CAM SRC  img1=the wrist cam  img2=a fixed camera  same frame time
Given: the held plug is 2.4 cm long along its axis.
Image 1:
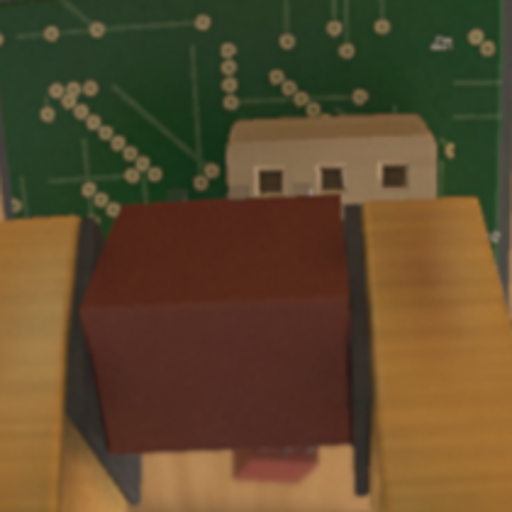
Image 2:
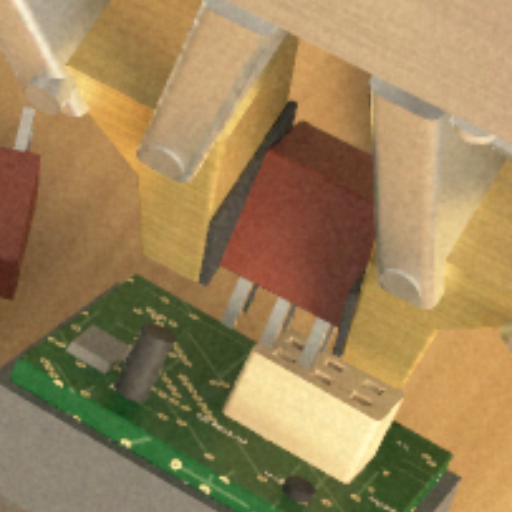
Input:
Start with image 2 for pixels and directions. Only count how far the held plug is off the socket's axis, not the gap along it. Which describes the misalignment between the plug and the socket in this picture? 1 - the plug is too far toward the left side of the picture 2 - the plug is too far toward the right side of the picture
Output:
1
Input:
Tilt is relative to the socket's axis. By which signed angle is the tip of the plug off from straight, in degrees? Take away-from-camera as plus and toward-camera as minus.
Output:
+6.5°
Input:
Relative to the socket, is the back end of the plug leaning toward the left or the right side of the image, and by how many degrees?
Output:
Toward the left side, 2.4 degrees
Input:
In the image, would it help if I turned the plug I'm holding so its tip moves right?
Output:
No
